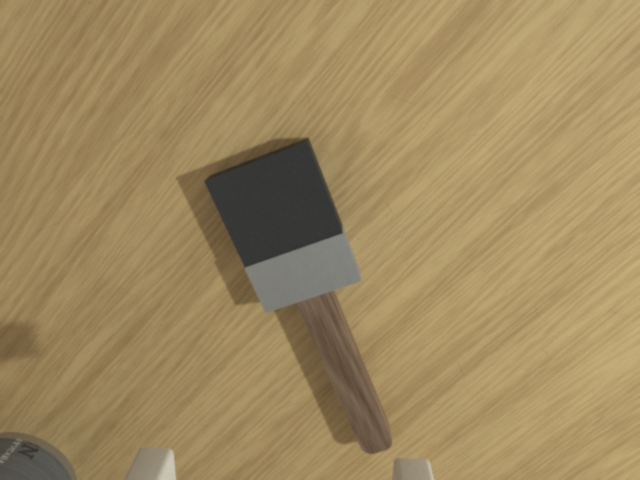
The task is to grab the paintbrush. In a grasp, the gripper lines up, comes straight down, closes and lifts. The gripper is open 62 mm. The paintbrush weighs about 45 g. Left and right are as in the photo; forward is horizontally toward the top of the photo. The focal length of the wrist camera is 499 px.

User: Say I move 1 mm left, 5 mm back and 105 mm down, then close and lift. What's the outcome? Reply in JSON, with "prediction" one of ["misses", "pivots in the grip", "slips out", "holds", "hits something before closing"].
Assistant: {"prediction": "misses"}

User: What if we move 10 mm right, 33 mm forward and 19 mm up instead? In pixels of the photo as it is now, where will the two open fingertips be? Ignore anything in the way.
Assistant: (179, 423) and (451, 434)

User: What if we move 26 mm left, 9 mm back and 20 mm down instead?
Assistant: (120, 442) and (306, 450)

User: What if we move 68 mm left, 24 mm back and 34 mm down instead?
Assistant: (29, 444) and (195, 451)

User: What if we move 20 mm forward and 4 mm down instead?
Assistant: (172, 405) and (393, 414)
